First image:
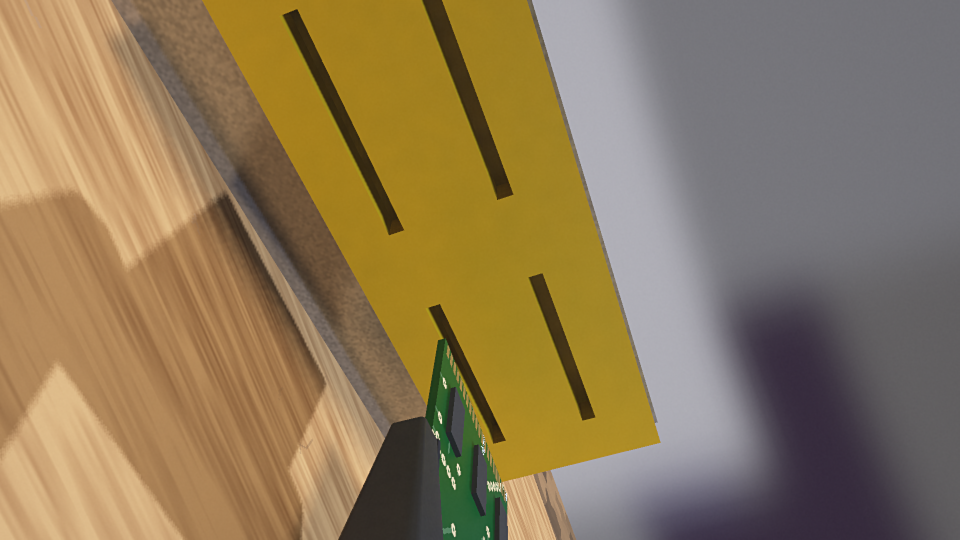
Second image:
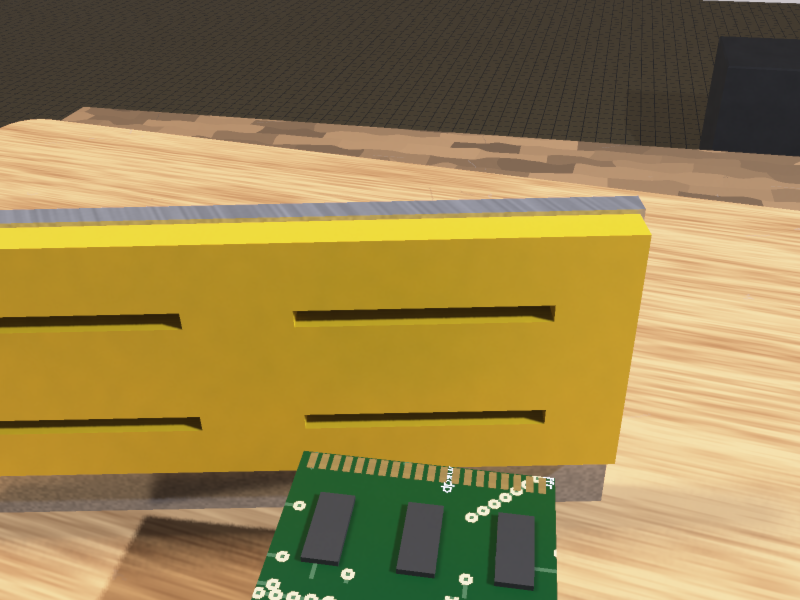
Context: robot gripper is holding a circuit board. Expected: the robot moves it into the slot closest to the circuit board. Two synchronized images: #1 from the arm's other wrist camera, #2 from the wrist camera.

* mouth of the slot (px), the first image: (468,379)
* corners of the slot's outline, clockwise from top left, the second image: (304,414), (545,409), (544,423), (305,428)
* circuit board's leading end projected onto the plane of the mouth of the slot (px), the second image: (424,413)
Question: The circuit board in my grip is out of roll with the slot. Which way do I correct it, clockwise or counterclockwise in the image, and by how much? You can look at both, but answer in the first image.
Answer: Counterclockwise, by 2°.
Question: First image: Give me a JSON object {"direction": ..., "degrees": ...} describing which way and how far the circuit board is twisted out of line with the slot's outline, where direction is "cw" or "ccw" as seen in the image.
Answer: {"direction": "cw", "degrees": 2}
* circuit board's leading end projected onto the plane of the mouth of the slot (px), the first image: (474,377)
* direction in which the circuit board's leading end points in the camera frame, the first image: [0.03, -0.42, 0.91]
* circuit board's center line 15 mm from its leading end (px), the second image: (415,535)
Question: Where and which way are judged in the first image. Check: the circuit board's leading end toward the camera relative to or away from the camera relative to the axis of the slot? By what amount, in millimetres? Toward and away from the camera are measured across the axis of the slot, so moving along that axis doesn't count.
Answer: toward, 0.5 mm
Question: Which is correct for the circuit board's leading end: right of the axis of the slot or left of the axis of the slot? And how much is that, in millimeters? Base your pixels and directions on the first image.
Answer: right, 1.3 mm
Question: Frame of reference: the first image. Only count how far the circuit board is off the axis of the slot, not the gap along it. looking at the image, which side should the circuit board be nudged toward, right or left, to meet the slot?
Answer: left
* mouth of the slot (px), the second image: (424,419)
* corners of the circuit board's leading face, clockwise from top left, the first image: (438,340), (446,338), (506,493), (500,495)
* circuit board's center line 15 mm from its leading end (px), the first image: (471,471)
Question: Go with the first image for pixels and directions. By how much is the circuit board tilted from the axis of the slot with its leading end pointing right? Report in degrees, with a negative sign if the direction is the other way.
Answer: 2
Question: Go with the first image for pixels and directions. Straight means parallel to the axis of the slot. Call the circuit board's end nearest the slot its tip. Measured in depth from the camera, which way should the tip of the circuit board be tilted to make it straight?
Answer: Toward the camera
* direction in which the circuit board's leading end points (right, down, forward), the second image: [0.14, -0.53, 0.84]
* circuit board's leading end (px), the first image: (474,421)
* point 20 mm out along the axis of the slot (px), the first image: (468,446)
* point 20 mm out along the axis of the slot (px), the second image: (428,501)
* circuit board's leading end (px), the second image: (427,466)
